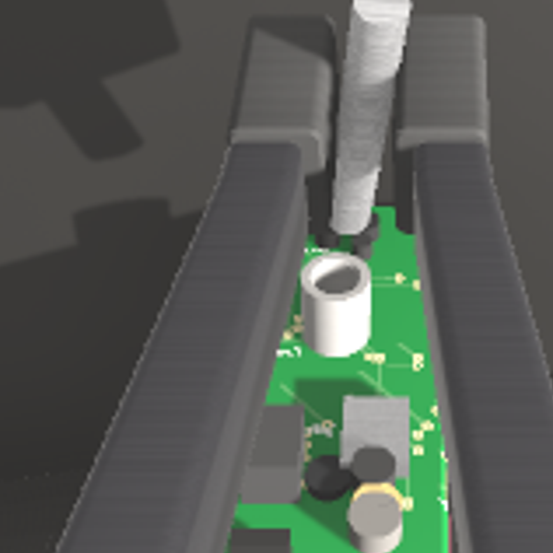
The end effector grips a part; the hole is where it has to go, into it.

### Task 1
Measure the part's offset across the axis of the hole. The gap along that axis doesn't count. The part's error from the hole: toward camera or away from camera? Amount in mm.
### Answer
Toward camera, 1.2 mm.
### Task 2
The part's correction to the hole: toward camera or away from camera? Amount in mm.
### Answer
Away from camera, 1.2 mm.
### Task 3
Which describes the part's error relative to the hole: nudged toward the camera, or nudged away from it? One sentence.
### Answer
It's nudged toward the camera.
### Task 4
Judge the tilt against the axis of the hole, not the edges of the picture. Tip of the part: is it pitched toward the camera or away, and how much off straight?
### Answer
Away, 22°
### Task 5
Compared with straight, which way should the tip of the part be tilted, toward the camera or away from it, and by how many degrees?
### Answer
Toward the camera, 22°
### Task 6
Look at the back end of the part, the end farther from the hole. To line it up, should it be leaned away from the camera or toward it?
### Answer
Away
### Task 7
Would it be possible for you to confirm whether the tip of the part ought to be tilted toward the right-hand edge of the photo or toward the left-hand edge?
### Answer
It ought to be tilted toward the right-hand edge.
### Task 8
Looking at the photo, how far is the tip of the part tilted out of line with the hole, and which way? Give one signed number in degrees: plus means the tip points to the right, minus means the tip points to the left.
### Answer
-4°
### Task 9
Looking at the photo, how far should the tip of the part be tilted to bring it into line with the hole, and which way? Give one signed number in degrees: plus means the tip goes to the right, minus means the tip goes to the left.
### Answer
4°
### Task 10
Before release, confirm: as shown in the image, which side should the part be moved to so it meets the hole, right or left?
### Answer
Left
